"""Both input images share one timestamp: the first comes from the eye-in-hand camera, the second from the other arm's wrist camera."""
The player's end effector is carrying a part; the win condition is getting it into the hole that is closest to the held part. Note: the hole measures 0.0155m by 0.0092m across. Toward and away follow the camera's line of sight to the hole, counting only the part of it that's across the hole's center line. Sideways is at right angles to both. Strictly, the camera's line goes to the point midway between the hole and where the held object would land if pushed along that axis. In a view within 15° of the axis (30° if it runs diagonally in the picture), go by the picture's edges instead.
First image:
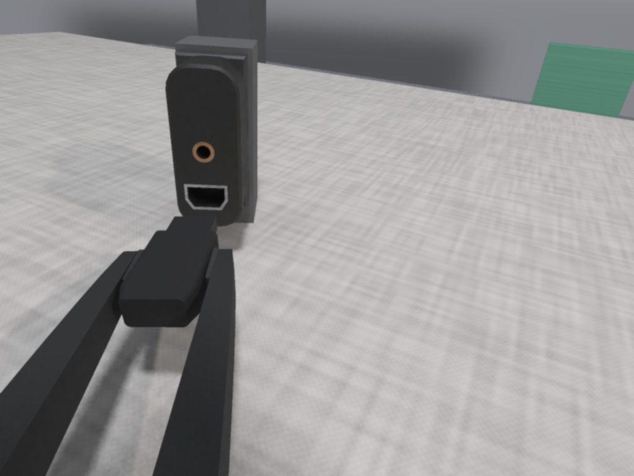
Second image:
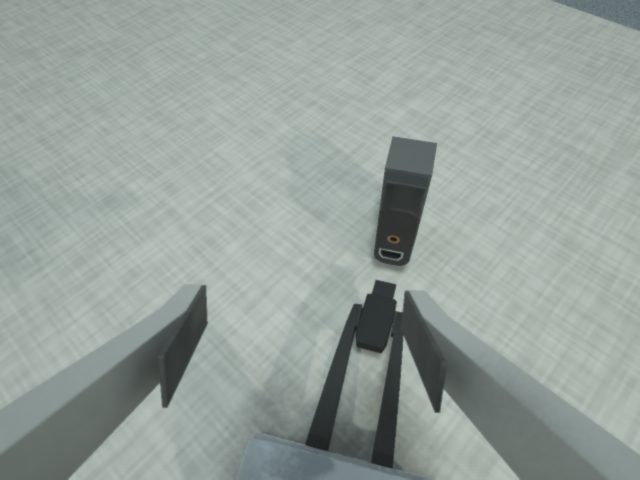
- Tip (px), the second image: (385, 284)
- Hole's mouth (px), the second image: (390, 254)

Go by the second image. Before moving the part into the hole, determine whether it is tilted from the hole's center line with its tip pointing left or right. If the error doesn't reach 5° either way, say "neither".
neither

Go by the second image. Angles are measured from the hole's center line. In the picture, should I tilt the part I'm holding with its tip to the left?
Yes
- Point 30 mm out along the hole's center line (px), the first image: (192, 232)
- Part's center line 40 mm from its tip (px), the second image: (372, 335)
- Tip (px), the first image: (196, 226)
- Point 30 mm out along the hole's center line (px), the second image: (383, 289)
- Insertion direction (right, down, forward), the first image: [-0.06, -0.51, 0.86]
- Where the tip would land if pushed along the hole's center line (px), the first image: (208, 196)
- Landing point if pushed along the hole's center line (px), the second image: (391, 254)

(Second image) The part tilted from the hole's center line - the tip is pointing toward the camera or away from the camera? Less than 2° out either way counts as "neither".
neither

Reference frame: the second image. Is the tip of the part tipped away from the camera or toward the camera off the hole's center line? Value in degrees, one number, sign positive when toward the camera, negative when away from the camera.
0
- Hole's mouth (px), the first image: (206, 197)
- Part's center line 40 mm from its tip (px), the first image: (164, 293)
